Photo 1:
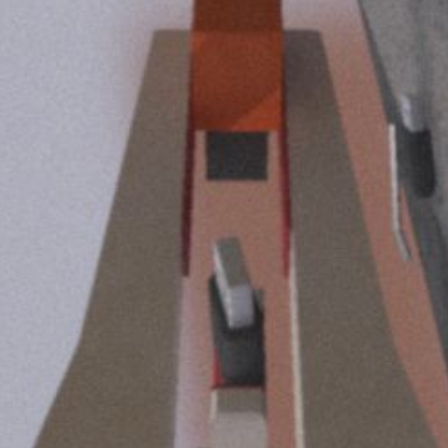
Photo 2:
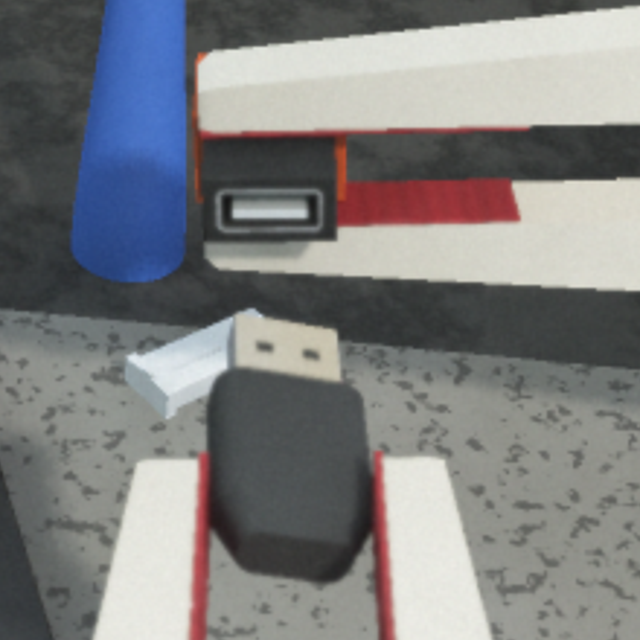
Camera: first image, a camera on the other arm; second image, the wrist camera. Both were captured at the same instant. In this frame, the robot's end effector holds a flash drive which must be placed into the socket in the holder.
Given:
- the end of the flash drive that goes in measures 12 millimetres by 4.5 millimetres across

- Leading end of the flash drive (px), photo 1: x=232, y=261
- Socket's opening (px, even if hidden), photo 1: x=236, y=143
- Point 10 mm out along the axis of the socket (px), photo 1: x=236, y=183
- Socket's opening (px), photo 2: x=269, y=210
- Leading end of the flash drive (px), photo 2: x=281, y=336
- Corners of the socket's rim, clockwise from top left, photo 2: x=220, y=193, x=318, y=193, x=318, y=227, x=221, y=228
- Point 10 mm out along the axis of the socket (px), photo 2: x=269, y=251
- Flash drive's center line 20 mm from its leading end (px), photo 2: x=288, y=449
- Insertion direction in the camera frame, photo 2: [-0.01, -0.64, 0.77]
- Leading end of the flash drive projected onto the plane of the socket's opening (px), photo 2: x=281, y=205
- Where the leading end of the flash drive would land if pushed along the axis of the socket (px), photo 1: x=232, y=150
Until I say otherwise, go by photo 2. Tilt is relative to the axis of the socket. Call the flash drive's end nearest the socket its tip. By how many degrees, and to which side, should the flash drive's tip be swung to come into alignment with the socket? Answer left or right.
2 degrees, right
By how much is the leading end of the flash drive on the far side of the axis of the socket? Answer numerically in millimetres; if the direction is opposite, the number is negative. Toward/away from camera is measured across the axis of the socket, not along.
-0.8
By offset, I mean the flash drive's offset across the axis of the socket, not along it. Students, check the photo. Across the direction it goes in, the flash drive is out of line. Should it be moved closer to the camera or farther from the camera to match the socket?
Farther
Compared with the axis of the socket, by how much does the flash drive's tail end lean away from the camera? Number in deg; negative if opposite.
2
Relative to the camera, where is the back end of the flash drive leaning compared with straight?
Away from the camera
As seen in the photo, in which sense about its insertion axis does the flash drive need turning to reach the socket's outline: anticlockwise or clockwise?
anticlockwise
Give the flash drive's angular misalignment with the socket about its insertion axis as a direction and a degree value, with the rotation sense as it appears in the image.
clockwise 14 deg
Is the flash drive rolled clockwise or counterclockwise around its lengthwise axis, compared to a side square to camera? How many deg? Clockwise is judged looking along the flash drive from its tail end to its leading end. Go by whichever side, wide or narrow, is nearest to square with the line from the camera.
16° clockwise
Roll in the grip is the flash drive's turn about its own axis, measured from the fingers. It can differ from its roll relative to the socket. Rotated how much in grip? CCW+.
-14°
